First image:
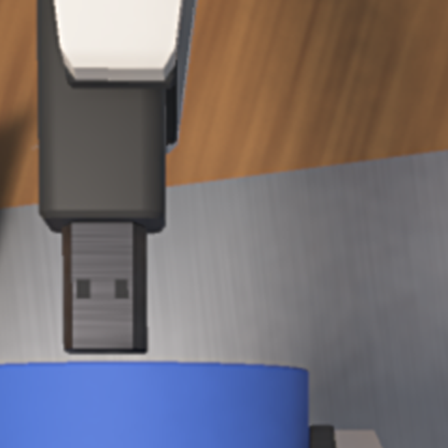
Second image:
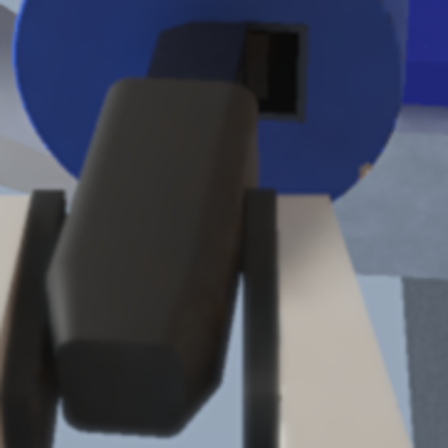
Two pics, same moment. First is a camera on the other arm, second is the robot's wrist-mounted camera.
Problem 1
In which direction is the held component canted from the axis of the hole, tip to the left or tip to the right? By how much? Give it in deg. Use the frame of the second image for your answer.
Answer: 0 deg

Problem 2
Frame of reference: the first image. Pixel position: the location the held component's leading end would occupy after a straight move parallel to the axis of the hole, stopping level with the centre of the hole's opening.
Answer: (105, 370)

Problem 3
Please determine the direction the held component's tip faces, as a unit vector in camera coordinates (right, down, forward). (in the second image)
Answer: [0.11, -0.60, 0.79]

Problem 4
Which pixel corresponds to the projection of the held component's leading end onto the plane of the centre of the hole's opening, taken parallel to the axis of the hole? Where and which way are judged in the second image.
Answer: (206, 50)

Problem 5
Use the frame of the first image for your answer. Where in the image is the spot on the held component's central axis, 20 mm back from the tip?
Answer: (103, 140)

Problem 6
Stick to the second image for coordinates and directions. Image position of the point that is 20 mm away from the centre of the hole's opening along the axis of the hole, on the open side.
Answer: (228, 207)

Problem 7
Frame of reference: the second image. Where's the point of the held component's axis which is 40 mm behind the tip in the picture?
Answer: (125, 373)

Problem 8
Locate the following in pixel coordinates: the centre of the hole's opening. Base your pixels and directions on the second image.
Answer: (254, 71)

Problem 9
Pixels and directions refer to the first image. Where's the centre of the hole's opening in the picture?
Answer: (126, 372)

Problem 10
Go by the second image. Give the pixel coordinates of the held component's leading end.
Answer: (204, 60)

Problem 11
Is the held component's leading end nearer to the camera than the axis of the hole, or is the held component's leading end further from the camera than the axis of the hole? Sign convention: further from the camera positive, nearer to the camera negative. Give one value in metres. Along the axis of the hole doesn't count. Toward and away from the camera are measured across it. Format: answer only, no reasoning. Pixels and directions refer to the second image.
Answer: -0.0010

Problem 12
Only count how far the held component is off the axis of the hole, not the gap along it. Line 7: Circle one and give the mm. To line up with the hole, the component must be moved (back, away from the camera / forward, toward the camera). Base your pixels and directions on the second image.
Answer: Back, away from the camera, 1.0 mm

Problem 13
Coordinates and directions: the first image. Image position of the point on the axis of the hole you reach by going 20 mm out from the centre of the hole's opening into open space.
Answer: (125, 168)

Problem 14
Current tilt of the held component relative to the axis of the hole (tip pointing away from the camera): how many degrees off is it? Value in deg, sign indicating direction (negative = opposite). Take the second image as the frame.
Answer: 0

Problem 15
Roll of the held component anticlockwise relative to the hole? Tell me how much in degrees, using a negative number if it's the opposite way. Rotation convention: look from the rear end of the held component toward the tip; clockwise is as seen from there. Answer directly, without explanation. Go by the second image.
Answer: 1

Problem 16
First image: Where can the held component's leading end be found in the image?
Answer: (105, 352)

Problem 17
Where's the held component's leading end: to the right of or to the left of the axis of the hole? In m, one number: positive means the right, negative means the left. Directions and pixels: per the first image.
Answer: -0.0021
